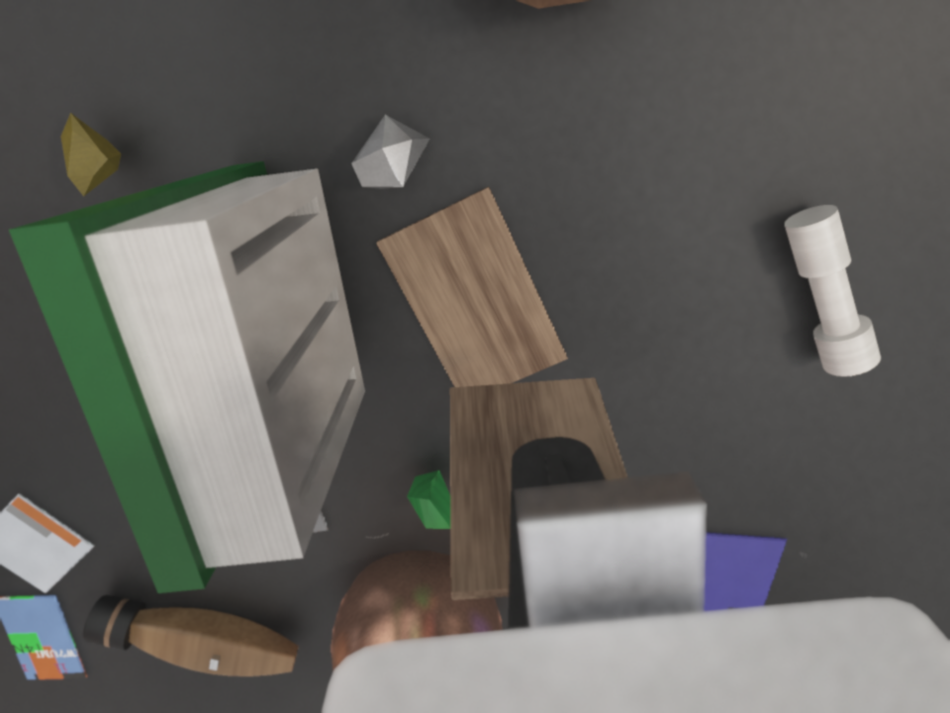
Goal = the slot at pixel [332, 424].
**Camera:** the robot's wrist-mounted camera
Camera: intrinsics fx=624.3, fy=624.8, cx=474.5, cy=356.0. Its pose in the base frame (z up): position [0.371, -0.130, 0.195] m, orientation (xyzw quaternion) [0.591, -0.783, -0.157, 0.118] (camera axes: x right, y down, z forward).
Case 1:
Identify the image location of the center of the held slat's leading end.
(450, 475)
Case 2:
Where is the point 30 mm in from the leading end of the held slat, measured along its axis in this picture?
(583, 466)
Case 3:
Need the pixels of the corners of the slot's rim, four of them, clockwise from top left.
(353, 366), (356, 378), (301, 508), (297, 491)
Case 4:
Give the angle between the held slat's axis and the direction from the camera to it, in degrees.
87.0°
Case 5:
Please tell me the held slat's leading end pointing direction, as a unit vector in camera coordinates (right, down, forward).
[-1.00, 0.07, 0.00]
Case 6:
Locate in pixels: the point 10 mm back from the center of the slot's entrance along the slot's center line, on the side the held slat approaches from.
(371, 420)
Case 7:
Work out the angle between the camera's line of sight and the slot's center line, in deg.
73.9°
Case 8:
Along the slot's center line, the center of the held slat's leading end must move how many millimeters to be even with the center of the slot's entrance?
29.7 mm
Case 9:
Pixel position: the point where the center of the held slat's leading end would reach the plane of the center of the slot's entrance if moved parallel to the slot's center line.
(321, 488)
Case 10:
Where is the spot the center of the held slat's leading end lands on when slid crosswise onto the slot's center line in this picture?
(449, 411)
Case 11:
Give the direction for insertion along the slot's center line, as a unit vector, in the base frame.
[0.15, 0.99, 0.00]
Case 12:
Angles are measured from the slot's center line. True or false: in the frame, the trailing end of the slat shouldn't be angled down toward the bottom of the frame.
True
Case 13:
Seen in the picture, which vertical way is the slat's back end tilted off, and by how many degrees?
Down, 2.3°
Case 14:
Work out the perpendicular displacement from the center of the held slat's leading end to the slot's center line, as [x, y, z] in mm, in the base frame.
[6.6, -1.0, -18.1]
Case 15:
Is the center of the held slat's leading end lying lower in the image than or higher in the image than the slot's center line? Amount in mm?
lower, 14.9 mm
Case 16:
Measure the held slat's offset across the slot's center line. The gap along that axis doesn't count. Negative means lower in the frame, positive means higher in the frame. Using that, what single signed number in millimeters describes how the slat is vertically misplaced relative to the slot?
-14.9 mm
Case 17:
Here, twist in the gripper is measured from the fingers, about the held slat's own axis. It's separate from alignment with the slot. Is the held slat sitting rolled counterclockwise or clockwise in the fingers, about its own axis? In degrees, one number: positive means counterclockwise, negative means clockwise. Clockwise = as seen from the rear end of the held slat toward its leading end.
+12.1
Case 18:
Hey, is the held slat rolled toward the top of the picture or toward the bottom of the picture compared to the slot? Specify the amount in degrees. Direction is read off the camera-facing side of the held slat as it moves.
down, 12.1°
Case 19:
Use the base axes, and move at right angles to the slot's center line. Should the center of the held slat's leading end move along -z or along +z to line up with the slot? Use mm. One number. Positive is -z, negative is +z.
+18.1
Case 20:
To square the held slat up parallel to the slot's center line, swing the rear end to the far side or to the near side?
near side
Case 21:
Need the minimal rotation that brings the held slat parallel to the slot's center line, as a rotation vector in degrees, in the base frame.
[-1, 0, 3]
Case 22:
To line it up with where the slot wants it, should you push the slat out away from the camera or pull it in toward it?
Push out
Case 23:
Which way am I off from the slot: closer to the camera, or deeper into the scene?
Closer to the camera.
